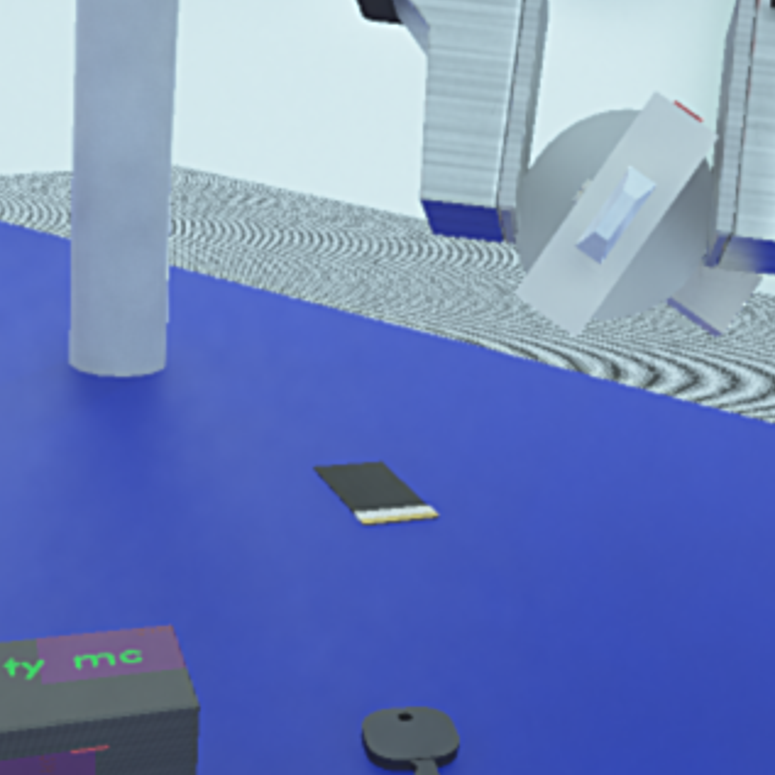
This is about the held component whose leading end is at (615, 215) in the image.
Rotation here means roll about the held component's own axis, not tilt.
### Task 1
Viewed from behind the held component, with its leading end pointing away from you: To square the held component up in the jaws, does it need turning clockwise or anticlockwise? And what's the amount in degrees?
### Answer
28.5° clockwise
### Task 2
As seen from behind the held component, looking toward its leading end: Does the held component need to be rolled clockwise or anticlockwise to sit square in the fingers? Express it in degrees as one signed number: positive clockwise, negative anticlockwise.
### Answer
28.5
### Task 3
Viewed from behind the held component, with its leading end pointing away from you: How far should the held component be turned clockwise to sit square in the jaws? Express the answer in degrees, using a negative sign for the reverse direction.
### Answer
28.5
